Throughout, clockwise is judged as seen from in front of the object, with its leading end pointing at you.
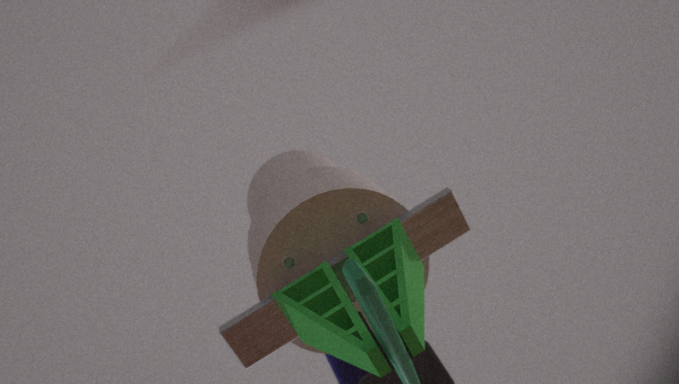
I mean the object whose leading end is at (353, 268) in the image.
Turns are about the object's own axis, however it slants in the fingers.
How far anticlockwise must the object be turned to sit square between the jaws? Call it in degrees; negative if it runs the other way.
-4

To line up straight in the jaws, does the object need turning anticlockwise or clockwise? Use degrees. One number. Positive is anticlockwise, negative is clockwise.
-4
